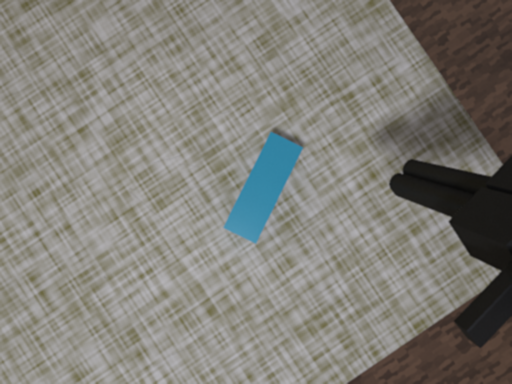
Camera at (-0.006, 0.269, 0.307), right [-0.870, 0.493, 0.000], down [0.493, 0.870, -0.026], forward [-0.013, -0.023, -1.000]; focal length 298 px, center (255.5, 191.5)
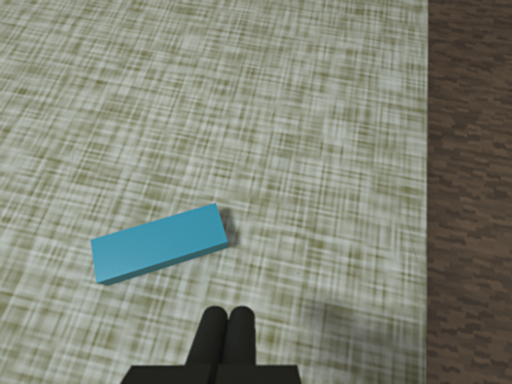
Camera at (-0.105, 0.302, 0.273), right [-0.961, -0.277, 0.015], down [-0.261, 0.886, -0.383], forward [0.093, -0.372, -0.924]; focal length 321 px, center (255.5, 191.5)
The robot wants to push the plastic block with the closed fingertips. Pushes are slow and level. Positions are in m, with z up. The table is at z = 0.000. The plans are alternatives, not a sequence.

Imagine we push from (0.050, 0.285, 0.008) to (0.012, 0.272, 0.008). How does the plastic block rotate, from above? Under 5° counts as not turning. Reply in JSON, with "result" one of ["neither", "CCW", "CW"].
{"result": "neither"}

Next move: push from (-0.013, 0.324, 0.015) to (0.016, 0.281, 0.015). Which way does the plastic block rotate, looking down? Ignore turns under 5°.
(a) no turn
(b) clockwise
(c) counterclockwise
b

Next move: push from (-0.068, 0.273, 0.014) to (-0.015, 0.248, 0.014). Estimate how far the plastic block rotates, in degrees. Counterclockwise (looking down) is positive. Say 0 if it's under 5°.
33

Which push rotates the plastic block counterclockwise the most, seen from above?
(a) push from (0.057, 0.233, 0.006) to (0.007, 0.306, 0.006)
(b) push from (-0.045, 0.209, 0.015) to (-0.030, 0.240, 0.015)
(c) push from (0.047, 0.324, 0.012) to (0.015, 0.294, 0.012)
(a)
